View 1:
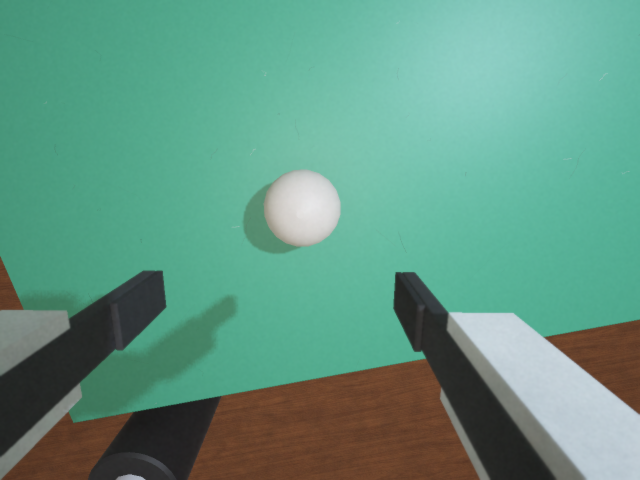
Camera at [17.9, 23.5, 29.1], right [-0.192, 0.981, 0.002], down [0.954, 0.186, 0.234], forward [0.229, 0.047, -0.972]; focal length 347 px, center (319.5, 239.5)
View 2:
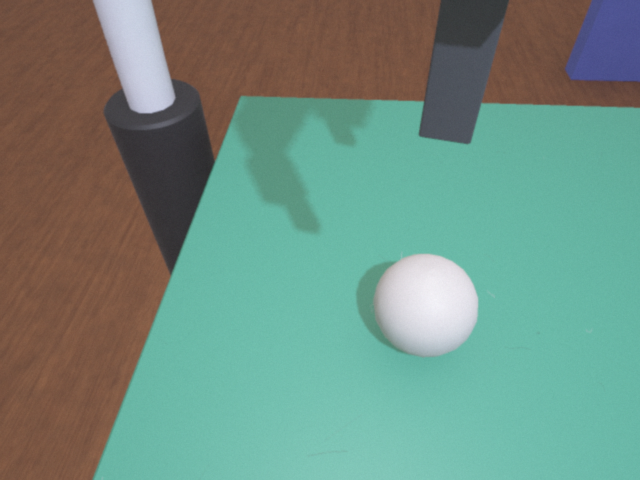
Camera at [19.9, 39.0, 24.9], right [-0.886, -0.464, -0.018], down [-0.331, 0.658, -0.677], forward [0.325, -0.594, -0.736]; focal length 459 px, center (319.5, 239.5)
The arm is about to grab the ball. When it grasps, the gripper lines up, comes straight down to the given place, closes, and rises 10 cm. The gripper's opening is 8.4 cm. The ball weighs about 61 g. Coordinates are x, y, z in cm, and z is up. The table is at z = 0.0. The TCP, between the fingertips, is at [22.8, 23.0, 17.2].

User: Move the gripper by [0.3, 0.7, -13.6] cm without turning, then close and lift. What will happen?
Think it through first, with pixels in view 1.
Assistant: Open fingertips: [251, 226] and [363, 227]
Their height above the table: 3.6 cm
Way in: clear.
The fingers overlap it by 2.1 cm from their tips.
Width at the pads: 5.3 cm
Once gripped, the pads press on it about 20° from head-on.
Weight: about 61 g
Center of mass: [302, 208], 1.3 cm horizontally from the middle of where it's gripped
The pads can hold that.
Answer: It's held firmly, and lifts cleanly.
